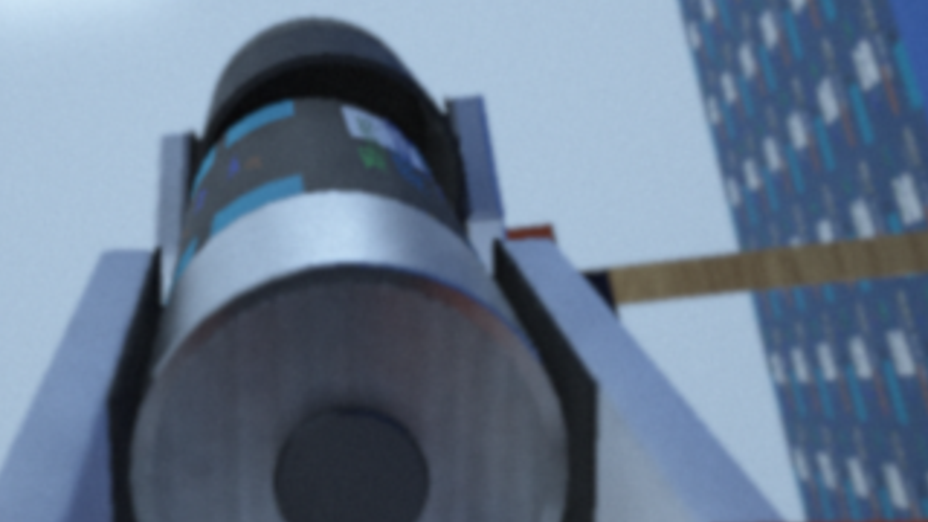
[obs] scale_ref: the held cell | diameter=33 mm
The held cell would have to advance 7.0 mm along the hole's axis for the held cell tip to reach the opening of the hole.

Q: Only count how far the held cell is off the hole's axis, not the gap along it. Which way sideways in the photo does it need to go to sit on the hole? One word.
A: right
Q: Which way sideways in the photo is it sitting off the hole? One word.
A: left
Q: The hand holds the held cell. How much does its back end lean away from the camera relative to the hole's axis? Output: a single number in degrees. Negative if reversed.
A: 0
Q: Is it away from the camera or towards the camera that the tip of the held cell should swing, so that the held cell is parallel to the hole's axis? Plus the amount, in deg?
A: 0 degrees
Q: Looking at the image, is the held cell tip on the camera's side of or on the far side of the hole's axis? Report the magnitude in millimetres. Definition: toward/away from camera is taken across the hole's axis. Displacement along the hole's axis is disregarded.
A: 1.7 mm to the far side
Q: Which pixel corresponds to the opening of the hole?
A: (329, 188)
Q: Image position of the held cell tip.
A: (313, 219)
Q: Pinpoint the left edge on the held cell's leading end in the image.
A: (192, 240)
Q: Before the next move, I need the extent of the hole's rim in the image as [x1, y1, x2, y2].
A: [201, 63, 455, 310]
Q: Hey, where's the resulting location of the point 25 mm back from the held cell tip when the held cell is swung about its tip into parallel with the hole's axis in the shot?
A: (323, 291)
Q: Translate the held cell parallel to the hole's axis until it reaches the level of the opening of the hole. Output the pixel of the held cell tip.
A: (311, 204)
